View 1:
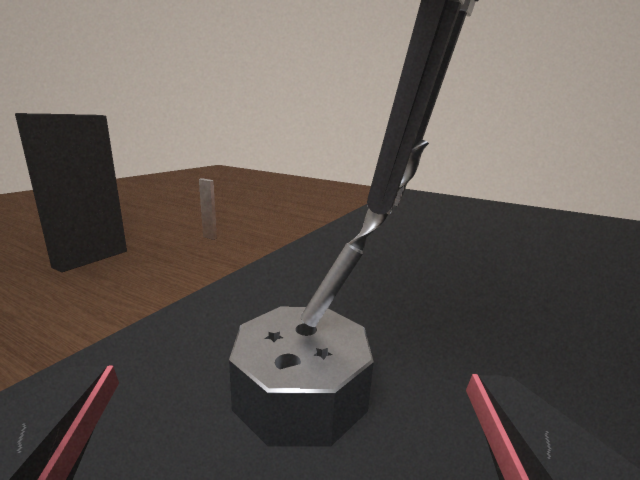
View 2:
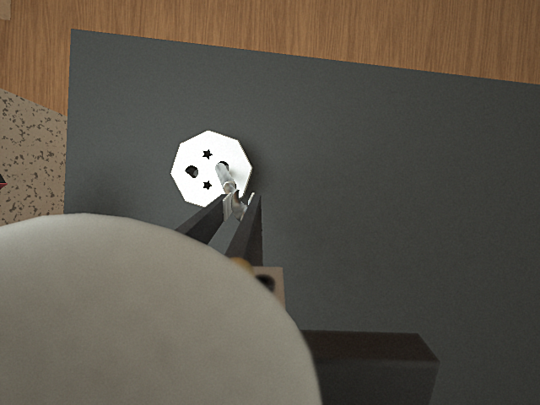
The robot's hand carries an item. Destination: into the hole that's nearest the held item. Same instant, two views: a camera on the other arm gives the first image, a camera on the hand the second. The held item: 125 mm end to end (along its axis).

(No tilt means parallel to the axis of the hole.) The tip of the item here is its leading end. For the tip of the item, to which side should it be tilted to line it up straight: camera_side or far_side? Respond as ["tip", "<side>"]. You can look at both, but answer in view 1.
["tip", "far_side"]

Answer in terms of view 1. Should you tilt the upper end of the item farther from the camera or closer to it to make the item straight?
closer

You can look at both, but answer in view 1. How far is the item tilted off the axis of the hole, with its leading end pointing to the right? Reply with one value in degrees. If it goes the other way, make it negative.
-28.3

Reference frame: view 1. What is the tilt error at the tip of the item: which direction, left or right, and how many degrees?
Left, 28.3°

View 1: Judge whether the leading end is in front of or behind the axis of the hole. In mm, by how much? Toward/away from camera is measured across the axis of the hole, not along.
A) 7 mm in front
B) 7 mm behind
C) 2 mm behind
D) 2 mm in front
D

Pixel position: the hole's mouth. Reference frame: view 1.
x=306, y=329

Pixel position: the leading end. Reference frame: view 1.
x=307, y=322

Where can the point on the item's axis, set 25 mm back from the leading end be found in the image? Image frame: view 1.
x=328, y=289

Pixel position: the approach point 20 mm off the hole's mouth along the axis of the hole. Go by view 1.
x=307, y=301

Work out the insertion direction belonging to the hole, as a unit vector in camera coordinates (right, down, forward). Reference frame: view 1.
[-0.04, 0.94, 0.34]

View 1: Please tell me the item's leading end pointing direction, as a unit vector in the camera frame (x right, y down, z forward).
[-0.51, 0.83, 0.21]

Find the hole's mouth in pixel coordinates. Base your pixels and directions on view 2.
x=222, y=167

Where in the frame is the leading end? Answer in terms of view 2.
x=220, y=168

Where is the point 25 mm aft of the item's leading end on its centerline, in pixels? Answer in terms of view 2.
x=224, y=175

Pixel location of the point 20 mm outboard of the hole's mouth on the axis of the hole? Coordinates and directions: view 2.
x=219, y=164

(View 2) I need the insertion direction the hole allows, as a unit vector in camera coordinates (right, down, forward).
[-0.07, -0.03, 1.00]

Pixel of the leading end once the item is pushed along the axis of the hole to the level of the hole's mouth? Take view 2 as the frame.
x=221, y=168

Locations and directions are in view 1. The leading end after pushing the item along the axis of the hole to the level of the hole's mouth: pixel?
x=307, y=331
